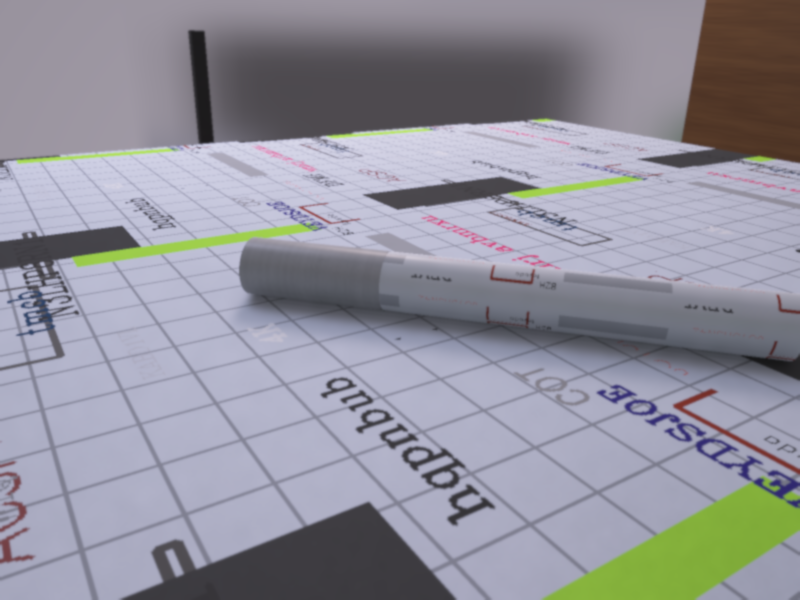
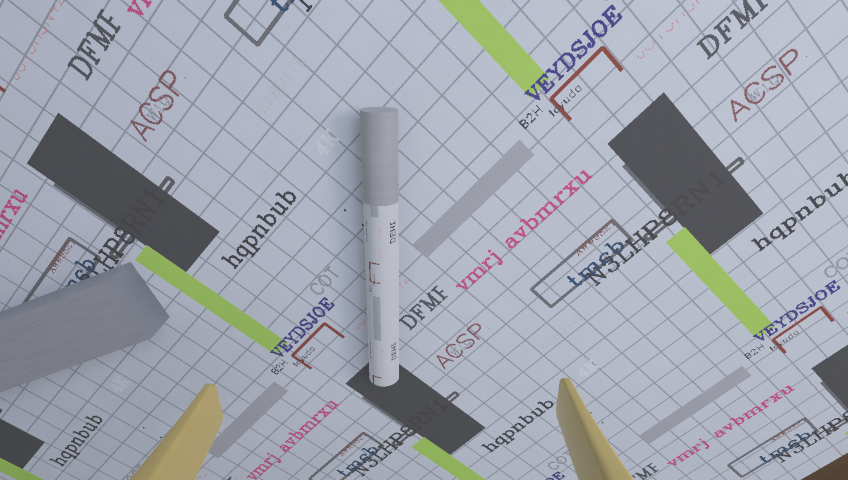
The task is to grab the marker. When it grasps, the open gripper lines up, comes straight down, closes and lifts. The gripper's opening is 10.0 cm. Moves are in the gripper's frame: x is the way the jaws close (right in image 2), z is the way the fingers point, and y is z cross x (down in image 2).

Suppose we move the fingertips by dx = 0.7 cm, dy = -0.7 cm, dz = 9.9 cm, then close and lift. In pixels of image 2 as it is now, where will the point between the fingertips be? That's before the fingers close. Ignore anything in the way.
(413, 240)

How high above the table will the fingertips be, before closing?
0.4 cm

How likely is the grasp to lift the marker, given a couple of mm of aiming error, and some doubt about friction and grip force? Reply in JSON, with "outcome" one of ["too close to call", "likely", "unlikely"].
{"outcome": "unlikely"}

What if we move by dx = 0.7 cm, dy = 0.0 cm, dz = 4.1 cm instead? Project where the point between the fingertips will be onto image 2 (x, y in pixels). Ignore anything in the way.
(414, 321)

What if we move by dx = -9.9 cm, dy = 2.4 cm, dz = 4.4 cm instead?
(149, 370)
